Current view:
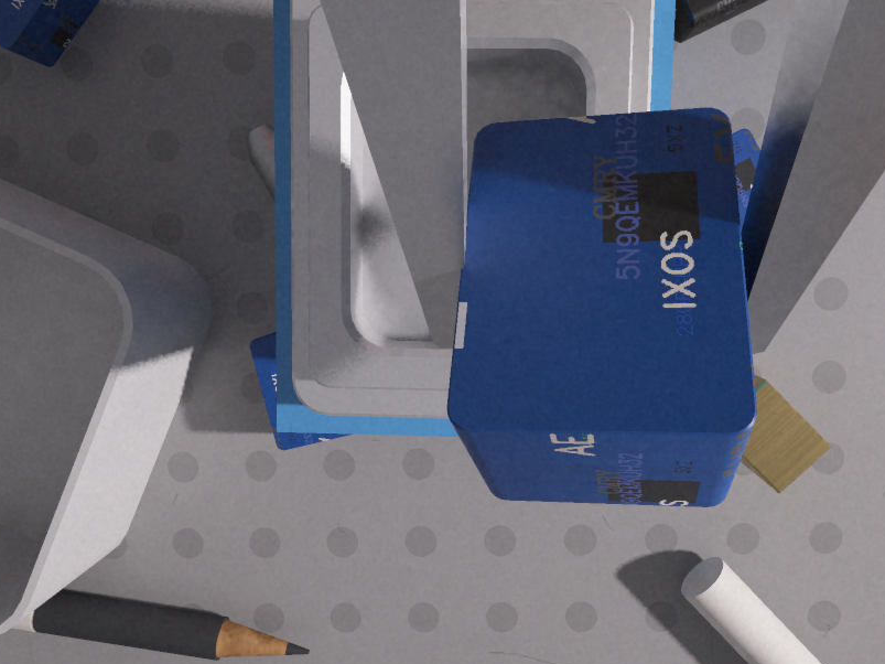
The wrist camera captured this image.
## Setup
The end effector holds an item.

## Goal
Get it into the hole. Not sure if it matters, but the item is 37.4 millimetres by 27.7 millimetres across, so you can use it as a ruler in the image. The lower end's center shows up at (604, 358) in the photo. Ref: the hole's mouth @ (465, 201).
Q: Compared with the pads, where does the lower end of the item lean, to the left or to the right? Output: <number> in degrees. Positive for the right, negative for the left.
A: 10
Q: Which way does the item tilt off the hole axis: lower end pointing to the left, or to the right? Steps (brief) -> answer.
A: Lower end at (604, 358)
20 mm back along its center line: (598, 274)
If it were straight, that would be at (632, 383)
The difference has a component of 31.0 px to the left
At about 9.86 px/mm, that's 31.0 / 9.86 = 3.1 mm
Its back end leans asin(3.1 / 20) = 9° that way, so its lower end points to the right
So: right
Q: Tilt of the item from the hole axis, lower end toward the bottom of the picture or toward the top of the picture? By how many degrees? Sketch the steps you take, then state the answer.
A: Lower end at (604, 358)
20 mm back along its center line: (598, 274)
If it were straight, that would be at (632, 383)
The difference has a component of 105.7 px toward the top of the picture
At about 9.75 px/mm, that's 105.7 / 9.75 = 10.8 mm
Its back end leans asin(10.8 / 20) = 33° that way, so its lower end points toward the bottom of the picture
So: down, 33°
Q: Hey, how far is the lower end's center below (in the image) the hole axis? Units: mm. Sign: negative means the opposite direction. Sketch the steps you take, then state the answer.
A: Lower end at (604, 358), hole at (465, 201)
Gap along the axis ≈ 18.8 mm
Pushed straight in, it lands at (587, 341)
Its miss has a component of 140.6 px toward the bottom of the picture
Scale that way ≈ 6.69 px/mm
Offset = 140.6 / 6.69 = 21.0 mm
So: 21.0
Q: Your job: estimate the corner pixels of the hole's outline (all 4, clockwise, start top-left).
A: (349, 45), (589, 46), (579, 353), (348, 348)
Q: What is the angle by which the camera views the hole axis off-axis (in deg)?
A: 5°
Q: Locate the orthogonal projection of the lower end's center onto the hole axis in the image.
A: (459, 190)
